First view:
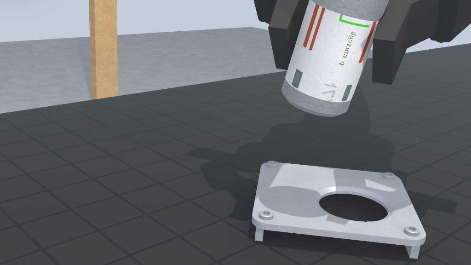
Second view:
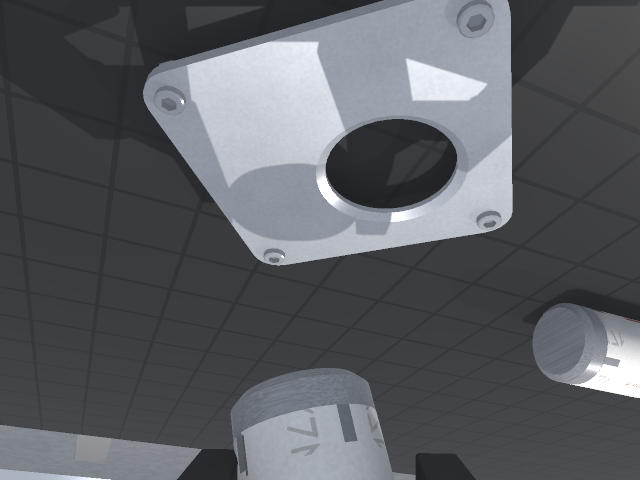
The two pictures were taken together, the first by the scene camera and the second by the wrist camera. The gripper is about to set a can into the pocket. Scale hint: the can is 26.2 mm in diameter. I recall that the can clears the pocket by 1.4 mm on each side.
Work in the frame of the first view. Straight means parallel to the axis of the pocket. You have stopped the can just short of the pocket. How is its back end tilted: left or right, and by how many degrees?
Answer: Right, 12°

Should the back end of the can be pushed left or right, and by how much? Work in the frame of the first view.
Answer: Left, 12°

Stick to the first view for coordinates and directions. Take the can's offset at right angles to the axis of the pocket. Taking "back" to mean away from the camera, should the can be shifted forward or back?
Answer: back

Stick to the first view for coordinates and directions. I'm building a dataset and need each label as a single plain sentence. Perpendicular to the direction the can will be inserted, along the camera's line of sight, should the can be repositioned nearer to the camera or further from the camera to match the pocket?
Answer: It should be repositioned further from the camera.

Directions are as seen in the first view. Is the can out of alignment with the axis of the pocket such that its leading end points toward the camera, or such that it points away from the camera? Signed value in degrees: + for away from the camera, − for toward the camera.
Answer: 5

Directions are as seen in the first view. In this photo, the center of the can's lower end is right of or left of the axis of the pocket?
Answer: left

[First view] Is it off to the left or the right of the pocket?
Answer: left
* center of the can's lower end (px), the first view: [313, 103]
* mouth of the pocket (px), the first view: [353, 202]
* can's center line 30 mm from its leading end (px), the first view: [338, 28]
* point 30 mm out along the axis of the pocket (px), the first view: [363, 135]
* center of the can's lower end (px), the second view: [299, 391]
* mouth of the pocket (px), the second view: [391, 175]
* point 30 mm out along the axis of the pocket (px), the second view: [402, 293]
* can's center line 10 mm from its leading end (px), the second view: [309, 446]
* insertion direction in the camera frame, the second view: [0.02, -0.80, 0.60]
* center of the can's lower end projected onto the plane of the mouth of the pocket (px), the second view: [307, 214]
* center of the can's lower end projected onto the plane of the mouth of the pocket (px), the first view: [301, 205]

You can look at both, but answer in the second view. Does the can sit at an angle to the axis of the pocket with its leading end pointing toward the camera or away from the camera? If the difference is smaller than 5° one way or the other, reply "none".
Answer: none

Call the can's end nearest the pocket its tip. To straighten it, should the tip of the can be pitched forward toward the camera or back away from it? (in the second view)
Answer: The tip should be pitched back away from the camera.
